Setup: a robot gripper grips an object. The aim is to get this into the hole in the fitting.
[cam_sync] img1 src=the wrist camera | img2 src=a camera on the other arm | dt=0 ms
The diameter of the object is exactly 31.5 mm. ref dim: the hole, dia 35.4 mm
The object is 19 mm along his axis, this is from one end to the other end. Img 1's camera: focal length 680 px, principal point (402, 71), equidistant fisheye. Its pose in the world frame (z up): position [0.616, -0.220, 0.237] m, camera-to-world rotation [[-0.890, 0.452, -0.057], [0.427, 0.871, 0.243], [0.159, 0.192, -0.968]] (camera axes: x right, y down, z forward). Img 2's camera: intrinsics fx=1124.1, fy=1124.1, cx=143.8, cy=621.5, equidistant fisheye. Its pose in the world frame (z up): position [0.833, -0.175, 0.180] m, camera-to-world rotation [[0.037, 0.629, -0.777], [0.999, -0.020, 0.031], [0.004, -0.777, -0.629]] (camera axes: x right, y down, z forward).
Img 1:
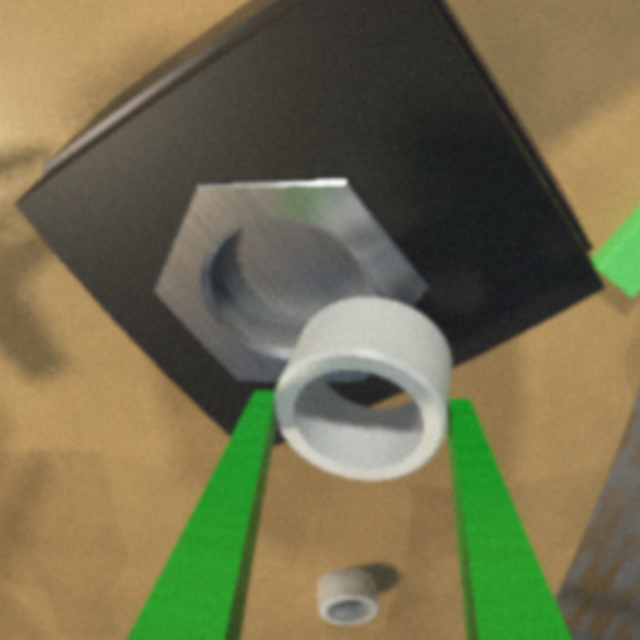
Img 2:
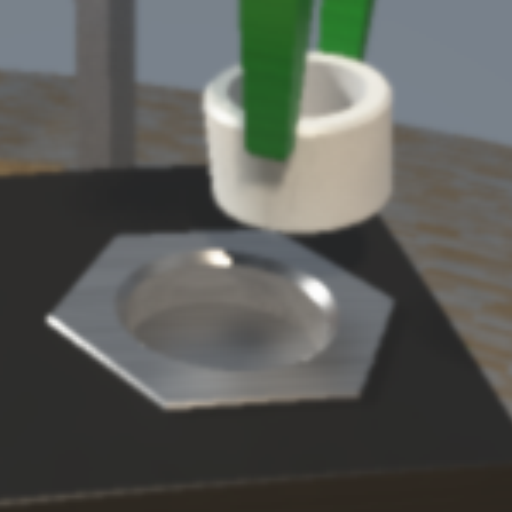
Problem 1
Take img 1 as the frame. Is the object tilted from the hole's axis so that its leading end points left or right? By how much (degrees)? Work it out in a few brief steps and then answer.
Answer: Leading end at (373, 363)
10 mm back along its center line: (366, 392)
If it were straight, that would be at (372, 397)
The difference has a component of 7.5 px left
At about 5.27 px/mm, that's 7.5 / 5.27 = 1.4 mm
Its rear end leans asin(1.4 / 10) = 8° that way, so its leading end points right
So: Right, 8°
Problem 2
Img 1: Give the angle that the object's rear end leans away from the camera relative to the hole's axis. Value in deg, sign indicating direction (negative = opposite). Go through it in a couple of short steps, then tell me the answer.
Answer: If it were straight, the object would be seen about 41° from end-on
It's seen about 35° from end-on
Its rear end leans 41 - 35 = 6° closer to the camera, so its leading end points farther from the camera
So: -6
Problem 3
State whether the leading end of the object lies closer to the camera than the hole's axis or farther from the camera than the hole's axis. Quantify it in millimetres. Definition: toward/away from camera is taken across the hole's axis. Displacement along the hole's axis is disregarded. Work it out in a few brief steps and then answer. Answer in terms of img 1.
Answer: Img 1: leading end at (373, 363), hole at (285, 293)
Img 2: leading end at (302, 184), hole at (227, 305)
Let g be the gap along the axis, d the offset away from img 1's camera, and s the offset to the right in img 1
s ≈ 20.2 mm
In img 1 it looks 10.3 mm out along the axis: 0.59 g + 0.8 d - 0.09 s = 10.3
In img 2 it looks 23.2 mm out along the axis: 0.85 g - 0.23 d + 0.48 s = 23.2
Solving: g = 16.7 mm, d = 2.9 mm
So: Farther, 2.9 mm
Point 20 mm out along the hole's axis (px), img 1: (272, 350)
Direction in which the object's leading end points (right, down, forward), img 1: [0.11, -0.17, 0.98]
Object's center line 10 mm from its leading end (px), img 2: (300, 135)
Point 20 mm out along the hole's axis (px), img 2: (236, 204)
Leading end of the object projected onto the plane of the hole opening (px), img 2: (292, 264)
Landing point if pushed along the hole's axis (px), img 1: (375, 315)
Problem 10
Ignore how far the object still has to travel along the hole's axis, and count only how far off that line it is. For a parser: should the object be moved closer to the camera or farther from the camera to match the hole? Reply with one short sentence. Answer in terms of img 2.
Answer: It should be moved closer to the camera.
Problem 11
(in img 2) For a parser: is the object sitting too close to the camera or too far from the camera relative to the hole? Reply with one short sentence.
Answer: It is too far from the camera.
